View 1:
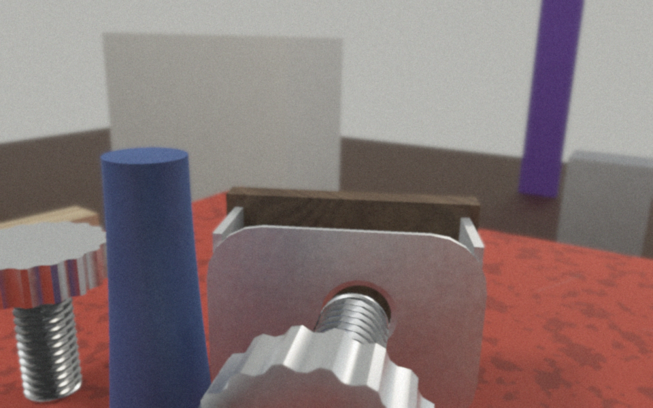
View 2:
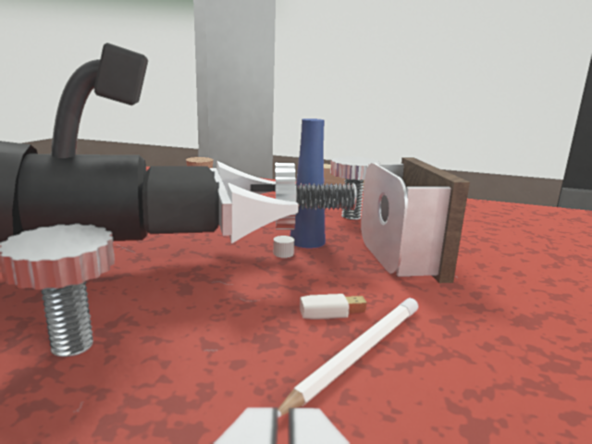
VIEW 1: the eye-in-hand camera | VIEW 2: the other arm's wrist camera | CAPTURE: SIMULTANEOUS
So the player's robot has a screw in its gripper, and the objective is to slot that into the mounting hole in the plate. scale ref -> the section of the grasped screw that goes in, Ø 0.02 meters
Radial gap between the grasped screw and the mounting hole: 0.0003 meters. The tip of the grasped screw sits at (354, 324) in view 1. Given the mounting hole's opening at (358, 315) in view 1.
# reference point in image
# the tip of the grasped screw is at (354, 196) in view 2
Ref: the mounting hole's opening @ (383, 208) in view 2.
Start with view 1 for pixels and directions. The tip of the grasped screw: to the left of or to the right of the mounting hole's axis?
left

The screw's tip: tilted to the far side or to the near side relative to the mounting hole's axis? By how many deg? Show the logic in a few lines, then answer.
If it were straight, the screw would be seen about 28° from end-on
It's seen about 30° from end-on
Its back end leans 30 - 28 = 2° to the far side, so its tip points to the near side
Final answer: near side, 2 deg

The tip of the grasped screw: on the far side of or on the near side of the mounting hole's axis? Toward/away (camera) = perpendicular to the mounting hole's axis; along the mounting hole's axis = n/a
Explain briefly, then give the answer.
View 1: tip at (354, 324), mounting hole at (358, 315)
View 2: tip at (354, 196), mounting hole at (383, 208)
Let g be the gap along the axis, d the offset away from view 1's camera, and s the offset to the right in view 1
s ≈ -1.2 mm
In view 1 it looks 2.4 mm out along the axis: 0.46 g + 0.89 d + 0.01 s = 2.4
In view 2 it looks 20.6 mm out along the axis: 0.94 g + 0.11 d - 0.33 s = 20.6
Solving: g = 22.5 mm, d = -8.9 mm
Final answer: near side

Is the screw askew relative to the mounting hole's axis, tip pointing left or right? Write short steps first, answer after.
Tip at (354, 324)
30 mm back along its center line: (334, 389)
If it were straight, that would be at (348, 388)
The difference has a component of 14.1 px left
At about 4.43 px/mm, that's 14.1 / 4.43 = 3.2 mm
Its back end leans asin(3.2 / 30) = 6° that way, so its tip points right
Final answer: right
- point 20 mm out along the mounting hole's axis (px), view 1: (356, 348)
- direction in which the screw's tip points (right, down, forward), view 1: [0.20, -0.29, 0.94]
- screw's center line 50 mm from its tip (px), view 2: (286, 196)
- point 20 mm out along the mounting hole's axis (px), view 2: (357, 208)
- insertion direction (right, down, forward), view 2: [0.99, -0.02, 0.15]
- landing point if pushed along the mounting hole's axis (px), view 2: (384, 196)
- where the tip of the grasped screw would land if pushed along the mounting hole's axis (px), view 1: (357, 289)

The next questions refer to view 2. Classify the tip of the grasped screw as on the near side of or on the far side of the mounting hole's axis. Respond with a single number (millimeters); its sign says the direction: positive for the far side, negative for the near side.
-1.7

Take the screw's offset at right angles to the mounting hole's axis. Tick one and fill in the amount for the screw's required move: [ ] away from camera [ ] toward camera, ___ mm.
Away from camera, 1.7 mm

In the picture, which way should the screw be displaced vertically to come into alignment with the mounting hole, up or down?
Down

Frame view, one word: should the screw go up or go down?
down
